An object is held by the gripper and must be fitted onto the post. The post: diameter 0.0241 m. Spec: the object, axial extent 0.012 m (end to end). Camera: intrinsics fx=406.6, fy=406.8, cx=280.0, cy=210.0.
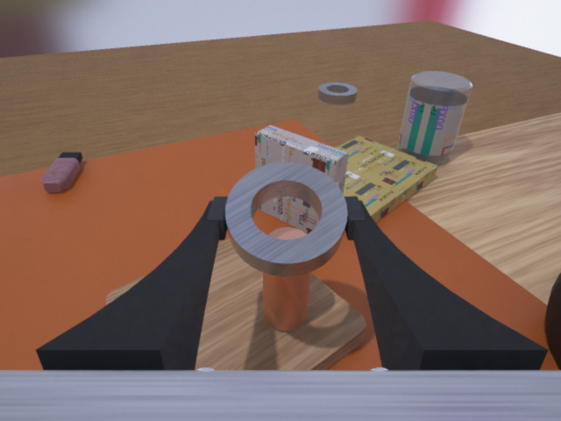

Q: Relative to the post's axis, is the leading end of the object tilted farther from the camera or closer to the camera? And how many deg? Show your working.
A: If it were straight, the object would be seen about 52° from end-on
It's seen about 32° from end-on
Its top leans 52 - 32 = 20° closer to the camera, so its leading end points farther from the camera
Answer: Farther, 20 degrees

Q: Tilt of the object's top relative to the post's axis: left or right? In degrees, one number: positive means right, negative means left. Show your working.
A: Leading end at (285, 223)
10 mm back along its center line: (286, 210)
If it were straight, that would be at (286, 204)
The difference has a component of 0.2 px left
At about 2.42 px/mm, that's 0.2 / 2.42 = 0.1 mm
Its top leans asin(0.1 / 10) = 1° that way, so its leading end points right
Answer: -1

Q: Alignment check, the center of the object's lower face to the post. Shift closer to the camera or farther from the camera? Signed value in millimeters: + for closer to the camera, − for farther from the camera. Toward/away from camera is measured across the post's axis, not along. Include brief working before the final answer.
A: Leading end at (285, 223), post at (288, 240)
Gap along the axis ≈ 16.7 mm
Pushed straight on, it lands at (284, 252)
Its miss has a component of 12.7 px closer to the camera
Scale that way ≈ 1.42 px/mm
Offset = 12.7 / 1.42 = 8.9 mm
Answer: -8.9
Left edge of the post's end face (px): (267, 239)
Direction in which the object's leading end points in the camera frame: [0.00, 0.56, 0.83]
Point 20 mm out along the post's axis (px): (289, 205)
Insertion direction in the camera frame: [-0.02, 0.81, 0.58]
